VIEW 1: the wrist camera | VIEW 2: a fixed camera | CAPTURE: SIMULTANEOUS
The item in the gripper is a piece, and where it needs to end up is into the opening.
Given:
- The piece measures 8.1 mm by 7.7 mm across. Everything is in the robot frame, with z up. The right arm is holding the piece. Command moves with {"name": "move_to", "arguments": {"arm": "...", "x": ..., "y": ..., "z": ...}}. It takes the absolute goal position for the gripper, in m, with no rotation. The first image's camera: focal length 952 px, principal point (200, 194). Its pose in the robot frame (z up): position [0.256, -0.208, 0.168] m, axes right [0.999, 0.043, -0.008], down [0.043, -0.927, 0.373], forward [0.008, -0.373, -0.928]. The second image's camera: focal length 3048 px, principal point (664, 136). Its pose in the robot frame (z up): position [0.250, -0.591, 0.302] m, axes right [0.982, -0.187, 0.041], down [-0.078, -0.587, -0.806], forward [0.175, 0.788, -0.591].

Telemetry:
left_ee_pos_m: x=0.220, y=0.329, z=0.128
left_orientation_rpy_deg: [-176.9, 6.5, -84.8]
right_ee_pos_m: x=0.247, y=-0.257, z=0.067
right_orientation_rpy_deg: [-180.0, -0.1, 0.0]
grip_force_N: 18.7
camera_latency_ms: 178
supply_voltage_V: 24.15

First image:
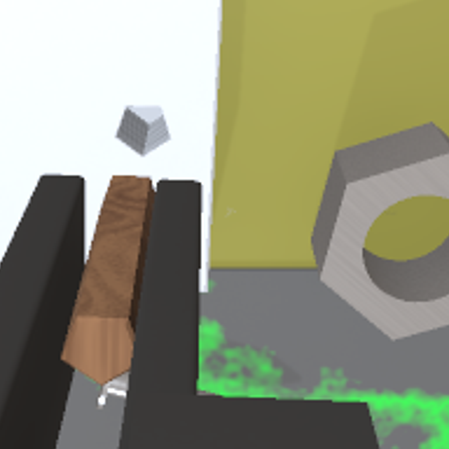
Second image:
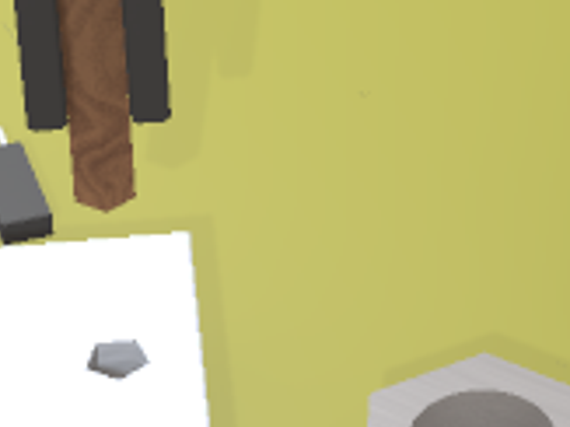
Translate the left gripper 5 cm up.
{"name": "move_to", "arguments": {"arm": "left", "x": 0.220, "y": 0.329, "z": 0.178}}
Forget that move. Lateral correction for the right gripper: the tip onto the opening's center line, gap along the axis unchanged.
{"name": "move_to", "arguments": {"arm": "right", "x": 0.247, "y": -0.257, "z": 0.067}}
